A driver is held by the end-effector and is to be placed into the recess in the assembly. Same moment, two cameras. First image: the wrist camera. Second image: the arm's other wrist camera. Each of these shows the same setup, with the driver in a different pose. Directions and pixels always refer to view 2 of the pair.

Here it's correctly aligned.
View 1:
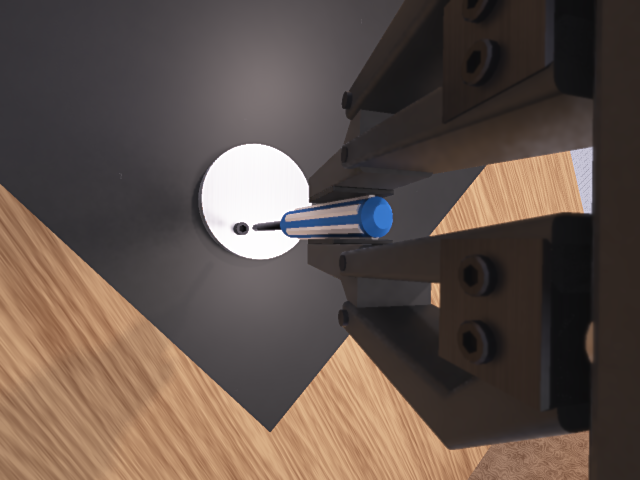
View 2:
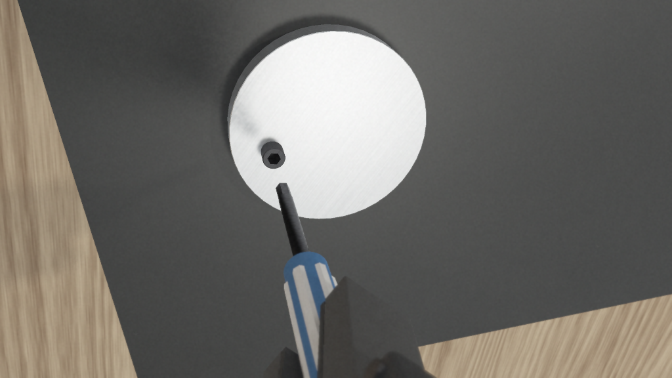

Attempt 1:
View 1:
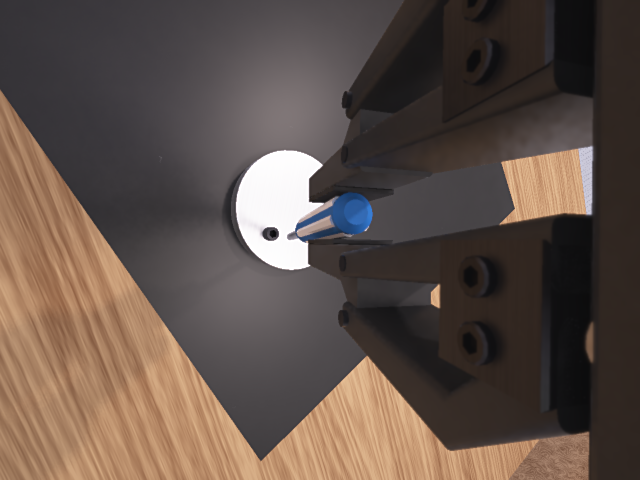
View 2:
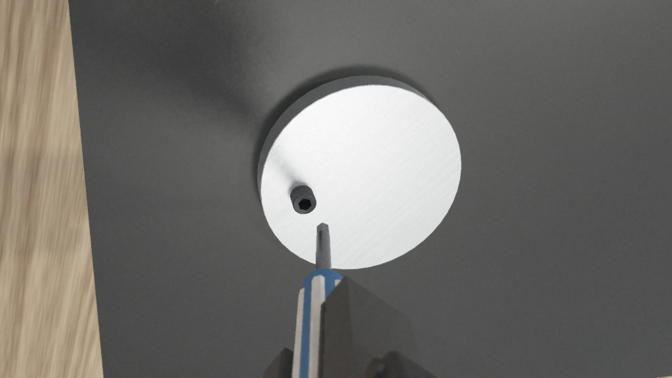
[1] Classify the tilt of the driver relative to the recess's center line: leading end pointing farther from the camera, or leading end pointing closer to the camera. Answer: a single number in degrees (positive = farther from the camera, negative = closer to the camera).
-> 15
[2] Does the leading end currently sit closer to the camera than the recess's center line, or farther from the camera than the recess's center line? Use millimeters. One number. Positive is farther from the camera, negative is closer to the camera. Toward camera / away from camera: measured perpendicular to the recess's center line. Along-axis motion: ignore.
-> 9
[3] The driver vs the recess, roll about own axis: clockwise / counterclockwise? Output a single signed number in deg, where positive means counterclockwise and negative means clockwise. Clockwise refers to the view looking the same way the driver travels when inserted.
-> -6
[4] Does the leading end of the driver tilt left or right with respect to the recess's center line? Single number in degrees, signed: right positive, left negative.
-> 7
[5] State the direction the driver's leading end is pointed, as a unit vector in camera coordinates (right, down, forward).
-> [-0.03, -0.28, 0.96]
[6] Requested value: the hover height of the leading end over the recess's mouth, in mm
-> 9 mm
